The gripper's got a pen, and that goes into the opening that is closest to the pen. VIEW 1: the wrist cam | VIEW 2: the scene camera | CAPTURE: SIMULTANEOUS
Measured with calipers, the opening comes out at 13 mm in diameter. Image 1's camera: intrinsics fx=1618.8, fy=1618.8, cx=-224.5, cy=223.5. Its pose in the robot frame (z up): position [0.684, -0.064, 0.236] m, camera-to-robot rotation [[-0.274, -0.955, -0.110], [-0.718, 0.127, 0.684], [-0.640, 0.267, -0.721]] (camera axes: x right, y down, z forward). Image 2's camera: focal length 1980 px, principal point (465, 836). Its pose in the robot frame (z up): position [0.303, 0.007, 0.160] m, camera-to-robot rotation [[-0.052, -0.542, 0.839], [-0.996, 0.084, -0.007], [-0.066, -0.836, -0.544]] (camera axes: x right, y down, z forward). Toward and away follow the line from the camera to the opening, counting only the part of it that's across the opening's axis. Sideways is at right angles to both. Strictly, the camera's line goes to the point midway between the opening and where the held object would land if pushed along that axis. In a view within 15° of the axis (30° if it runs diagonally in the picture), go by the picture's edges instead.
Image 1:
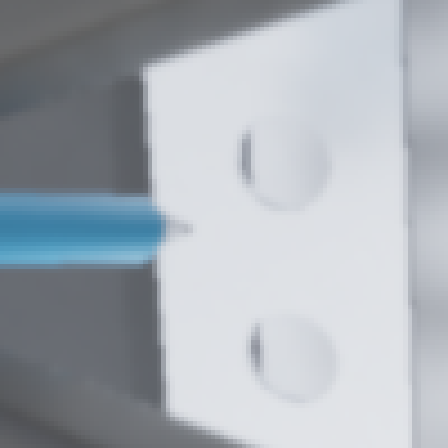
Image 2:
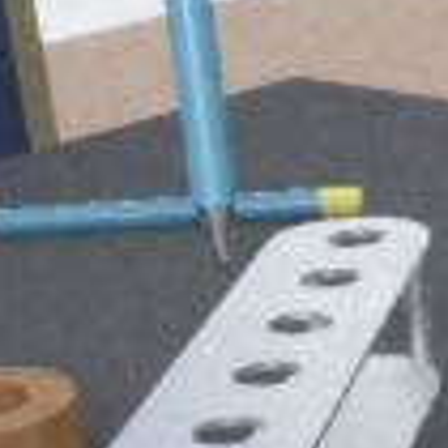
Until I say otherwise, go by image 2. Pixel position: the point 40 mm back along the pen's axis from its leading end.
(192, 31)
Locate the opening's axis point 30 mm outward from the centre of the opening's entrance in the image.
(245, 205)
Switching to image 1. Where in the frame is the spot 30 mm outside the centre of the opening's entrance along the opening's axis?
(177, 223)
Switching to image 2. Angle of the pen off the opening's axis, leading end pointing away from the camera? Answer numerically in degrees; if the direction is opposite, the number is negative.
-16
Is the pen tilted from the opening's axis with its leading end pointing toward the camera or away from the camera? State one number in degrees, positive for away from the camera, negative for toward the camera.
-16
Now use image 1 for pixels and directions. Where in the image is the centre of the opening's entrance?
(282, 163)
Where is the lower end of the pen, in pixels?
(190, 229)
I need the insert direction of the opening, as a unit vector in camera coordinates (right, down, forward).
[0.64, -0.27, 0.72]
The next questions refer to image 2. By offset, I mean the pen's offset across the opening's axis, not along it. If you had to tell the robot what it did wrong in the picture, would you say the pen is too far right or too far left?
I'd say it's too far left.
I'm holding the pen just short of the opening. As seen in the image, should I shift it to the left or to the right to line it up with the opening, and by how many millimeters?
To the right, 5.1 mm
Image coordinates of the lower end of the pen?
(225, 277)
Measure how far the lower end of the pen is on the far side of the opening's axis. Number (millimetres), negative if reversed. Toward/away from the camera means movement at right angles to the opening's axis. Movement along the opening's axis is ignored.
-2.8
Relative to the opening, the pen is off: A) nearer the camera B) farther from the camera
A
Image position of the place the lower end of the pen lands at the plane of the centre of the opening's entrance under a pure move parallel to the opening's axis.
(238, 381)
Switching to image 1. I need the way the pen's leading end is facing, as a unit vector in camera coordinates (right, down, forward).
[0.71, 0.00, 0.71]
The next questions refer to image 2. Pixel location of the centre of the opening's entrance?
(266, 373)
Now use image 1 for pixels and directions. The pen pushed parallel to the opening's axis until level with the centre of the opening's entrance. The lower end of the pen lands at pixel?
(254, 191)
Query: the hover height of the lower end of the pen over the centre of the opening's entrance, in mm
18.8 mm
